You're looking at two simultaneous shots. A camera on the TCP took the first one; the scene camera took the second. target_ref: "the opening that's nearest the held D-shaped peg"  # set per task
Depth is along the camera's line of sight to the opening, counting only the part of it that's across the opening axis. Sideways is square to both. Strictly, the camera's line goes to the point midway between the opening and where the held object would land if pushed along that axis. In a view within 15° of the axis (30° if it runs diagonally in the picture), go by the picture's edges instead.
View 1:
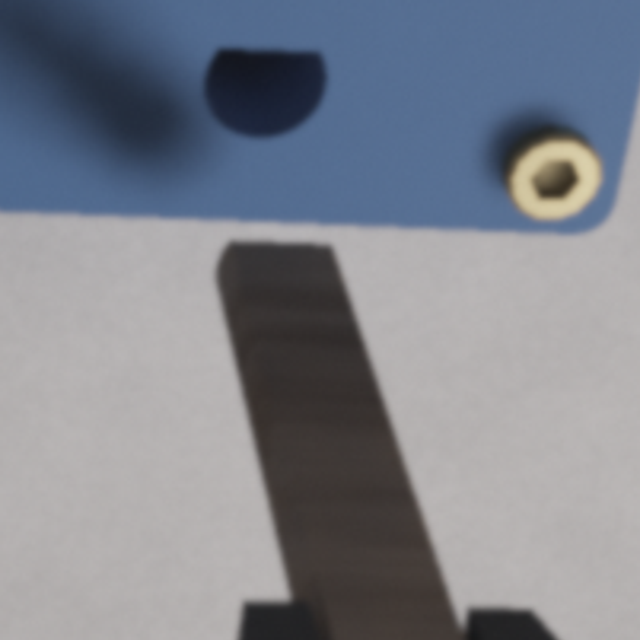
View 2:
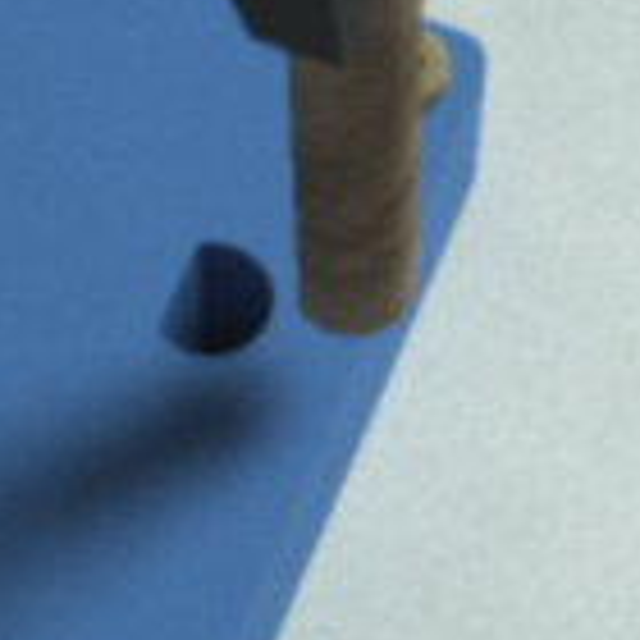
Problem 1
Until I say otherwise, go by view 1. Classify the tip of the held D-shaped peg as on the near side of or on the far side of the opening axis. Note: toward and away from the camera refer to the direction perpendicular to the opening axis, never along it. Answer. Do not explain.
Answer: Far side

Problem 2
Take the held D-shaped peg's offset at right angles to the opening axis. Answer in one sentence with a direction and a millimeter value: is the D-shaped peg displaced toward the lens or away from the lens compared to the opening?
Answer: It is displaced 9.6 mm away from the lens.
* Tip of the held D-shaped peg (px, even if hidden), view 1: (275, 269)
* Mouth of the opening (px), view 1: (265, 82)
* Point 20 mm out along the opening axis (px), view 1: (309, 211)
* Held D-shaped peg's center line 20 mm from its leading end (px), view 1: (318, 418)
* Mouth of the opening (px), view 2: (211, 299)
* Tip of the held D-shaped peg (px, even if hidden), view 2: (352, 281)
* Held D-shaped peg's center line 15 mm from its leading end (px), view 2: (350, 177)
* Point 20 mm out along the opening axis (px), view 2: (203, 163)
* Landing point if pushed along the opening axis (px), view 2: (350, 340)
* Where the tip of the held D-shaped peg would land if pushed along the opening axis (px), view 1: (257, 209)
